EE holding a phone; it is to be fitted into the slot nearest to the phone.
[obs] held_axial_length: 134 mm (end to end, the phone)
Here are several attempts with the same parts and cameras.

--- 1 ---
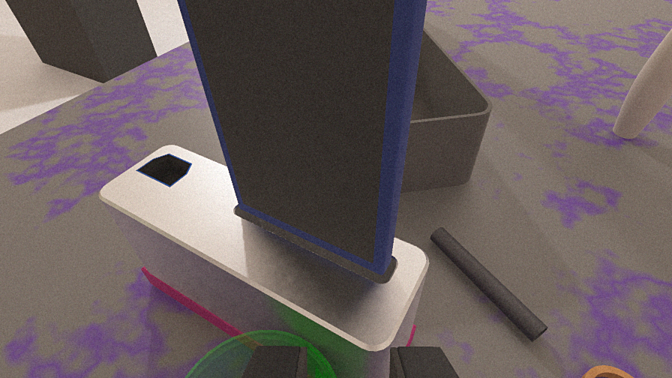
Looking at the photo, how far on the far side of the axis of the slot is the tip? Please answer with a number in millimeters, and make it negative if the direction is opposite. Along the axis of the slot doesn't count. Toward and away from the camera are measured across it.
-0.1
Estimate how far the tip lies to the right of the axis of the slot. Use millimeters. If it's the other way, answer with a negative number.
0.1
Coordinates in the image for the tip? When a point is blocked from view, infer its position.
(309, 232)

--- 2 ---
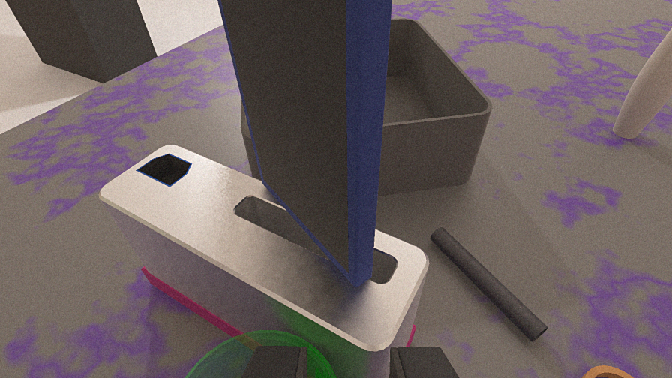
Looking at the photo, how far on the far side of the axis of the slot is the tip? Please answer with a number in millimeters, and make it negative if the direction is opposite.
4.0
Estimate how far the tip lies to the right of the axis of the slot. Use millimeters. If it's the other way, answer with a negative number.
0.8
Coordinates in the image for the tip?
(310, 224)

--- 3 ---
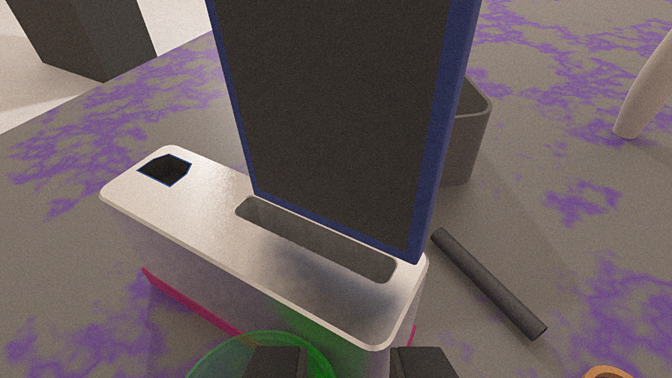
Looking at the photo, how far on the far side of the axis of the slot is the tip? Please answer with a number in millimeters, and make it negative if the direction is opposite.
-5.4
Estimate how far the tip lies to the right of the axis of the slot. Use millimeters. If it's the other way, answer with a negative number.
8.4
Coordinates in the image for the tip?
(332, 220)
